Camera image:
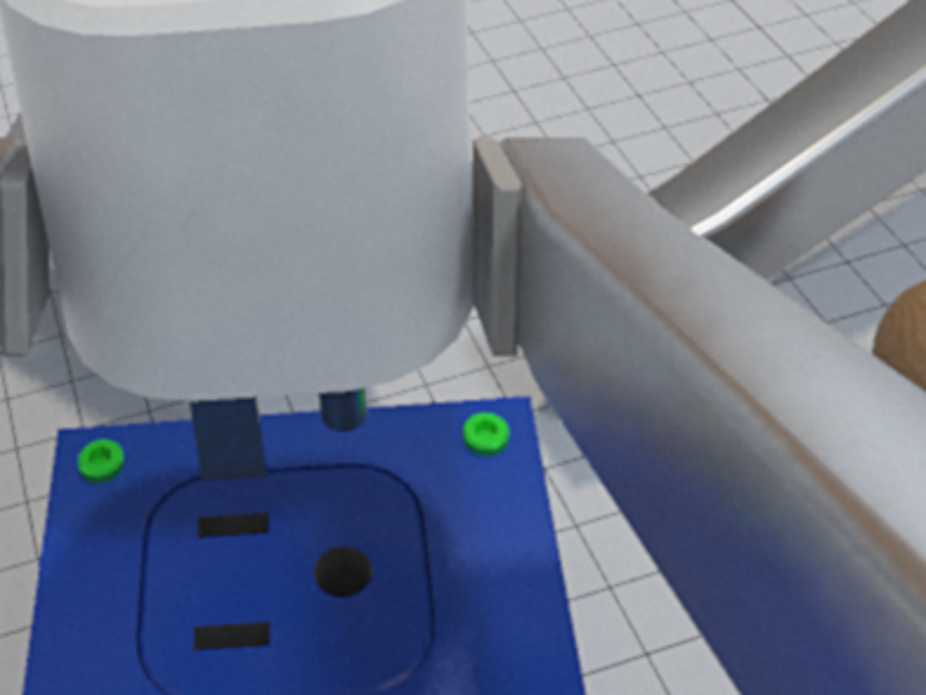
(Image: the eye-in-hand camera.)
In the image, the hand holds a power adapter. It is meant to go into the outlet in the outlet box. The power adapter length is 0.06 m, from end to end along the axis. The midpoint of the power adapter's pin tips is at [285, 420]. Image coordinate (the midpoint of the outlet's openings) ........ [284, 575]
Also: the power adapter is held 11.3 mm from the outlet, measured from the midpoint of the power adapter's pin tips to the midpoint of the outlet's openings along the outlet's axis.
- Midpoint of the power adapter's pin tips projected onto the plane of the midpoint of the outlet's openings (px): [295, 495]
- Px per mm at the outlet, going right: 10.1
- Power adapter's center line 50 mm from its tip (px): [237, 16]
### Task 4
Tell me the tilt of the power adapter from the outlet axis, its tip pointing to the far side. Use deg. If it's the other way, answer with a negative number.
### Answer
1
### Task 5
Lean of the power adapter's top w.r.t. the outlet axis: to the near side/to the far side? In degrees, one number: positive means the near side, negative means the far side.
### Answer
1
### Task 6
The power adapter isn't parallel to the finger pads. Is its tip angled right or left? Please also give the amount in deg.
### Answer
Right, 5 degrees
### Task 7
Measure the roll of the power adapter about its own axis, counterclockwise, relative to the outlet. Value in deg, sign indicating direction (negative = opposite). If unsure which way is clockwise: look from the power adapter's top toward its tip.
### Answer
0
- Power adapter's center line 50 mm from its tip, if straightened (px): [232, 13]
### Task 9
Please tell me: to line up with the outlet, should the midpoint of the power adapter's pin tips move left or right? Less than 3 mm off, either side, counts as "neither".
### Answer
neither
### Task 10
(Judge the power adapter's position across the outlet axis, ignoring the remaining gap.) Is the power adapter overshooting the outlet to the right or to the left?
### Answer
right
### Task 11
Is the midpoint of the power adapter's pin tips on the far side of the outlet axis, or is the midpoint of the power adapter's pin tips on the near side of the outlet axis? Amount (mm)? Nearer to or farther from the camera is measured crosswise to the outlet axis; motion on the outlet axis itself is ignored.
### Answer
Far side, 9.3 mm
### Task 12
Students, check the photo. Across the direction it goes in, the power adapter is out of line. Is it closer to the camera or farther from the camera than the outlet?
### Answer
Farther
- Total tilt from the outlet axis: 1 degree
